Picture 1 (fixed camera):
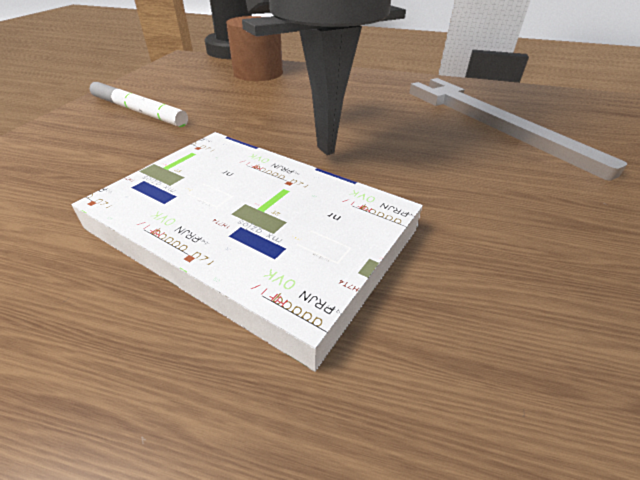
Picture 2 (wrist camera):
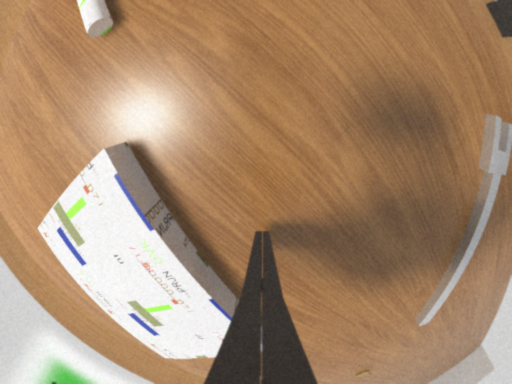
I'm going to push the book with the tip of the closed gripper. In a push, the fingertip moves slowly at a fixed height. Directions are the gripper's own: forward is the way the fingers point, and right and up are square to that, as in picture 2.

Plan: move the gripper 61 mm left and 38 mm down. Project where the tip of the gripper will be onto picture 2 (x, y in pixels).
(173, 283)

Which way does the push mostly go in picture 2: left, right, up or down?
left

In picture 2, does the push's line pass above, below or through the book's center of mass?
Through it

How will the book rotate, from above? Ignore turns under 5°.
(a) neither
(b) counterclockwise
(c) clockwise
a

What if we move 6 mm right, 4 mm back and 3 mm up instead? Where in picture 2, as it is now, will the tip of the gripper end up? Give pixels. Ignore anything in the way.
(274, 242)

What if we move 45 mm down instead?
(261, 295)
